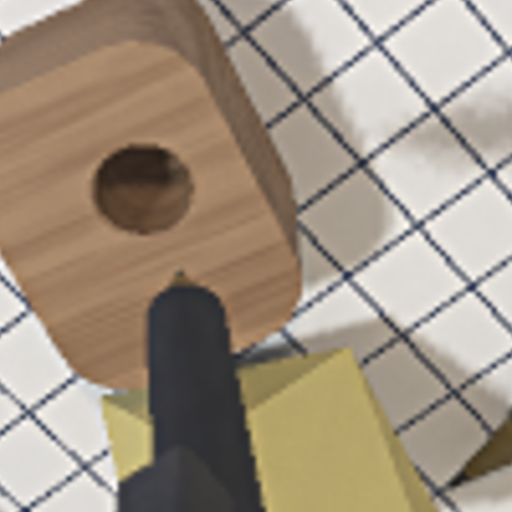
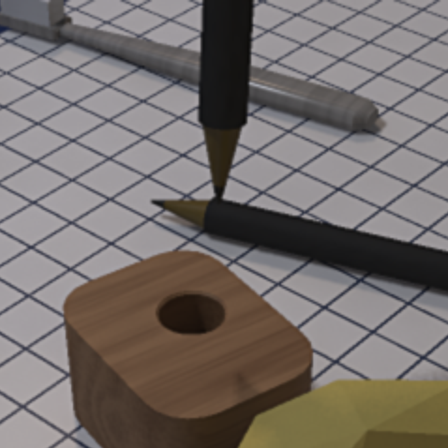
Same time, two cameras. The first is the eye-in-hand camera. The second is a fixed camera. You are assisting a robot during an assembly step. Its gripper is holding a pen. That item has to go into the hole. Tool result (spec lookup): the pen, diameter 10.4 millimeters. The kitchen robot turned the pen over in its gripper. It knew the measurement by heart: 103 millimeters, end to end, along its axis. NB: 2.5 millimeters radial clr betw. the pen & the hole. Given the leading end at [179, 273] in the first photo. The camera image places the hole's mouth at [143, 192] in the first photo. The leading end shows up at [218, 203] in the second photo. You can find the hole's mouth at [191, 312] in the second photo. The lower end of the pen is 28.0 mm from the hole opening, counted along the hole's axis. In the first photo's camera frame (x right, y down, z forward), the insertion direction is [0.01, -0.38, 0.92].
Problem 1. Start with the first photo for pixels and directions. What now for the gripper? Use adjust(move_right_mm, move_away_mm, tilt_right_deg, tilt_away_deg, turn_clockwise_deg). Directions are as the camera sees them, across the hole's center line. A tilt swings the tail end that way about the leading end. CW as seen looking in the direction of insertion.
adjust(-6.4, 1.8, -3, 10, 0)
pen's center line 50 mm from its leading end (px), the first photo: [199, 429]
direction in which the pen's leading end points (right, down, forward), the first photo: [-0.06, -0.23, 0.97]
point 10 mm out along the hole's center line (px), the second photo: [191, 276]
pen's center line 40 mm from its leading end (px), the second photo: [227, 18]
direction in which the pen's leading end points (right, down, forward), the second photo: [-0.04, 0.83, 0.55]
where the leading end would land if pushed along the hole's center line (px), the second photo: [219, 306]
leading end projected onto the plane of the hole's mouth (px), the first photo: [185, 185]

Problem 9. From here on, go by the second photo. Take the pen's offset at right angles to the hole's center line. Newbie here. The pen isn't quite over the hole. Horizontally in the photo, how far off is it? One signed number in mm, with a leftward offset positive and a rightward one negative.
-6.3 mm
